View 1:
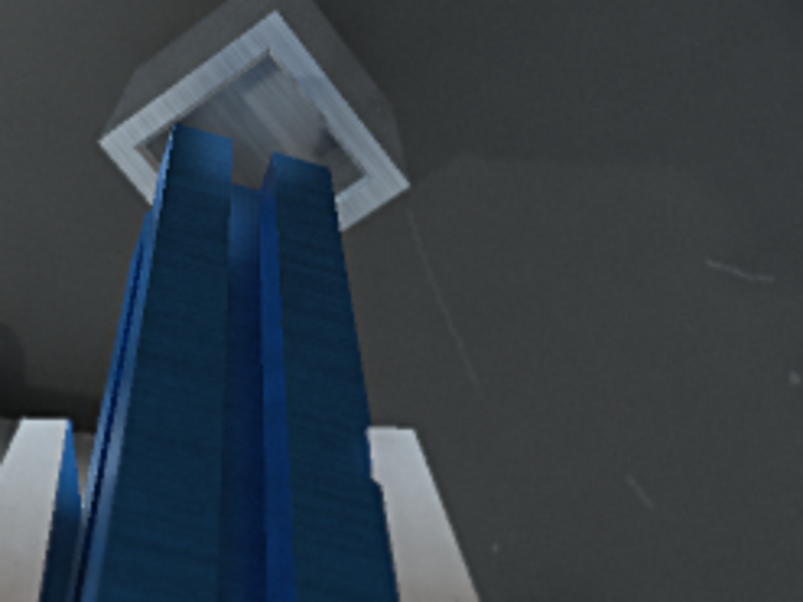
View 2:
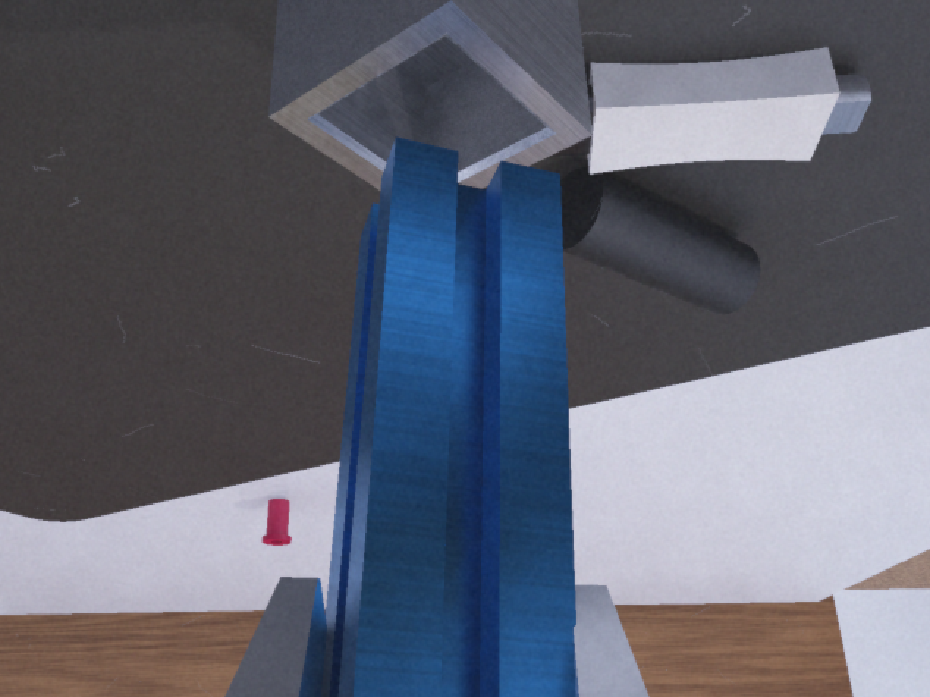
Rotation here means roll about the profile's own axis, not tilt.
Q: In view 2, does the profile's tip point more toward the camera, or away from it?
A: Away
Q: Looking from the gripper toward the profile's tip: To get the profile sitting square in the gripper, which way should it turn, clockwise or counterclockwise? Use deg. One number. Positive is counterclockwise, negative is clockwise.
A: 16
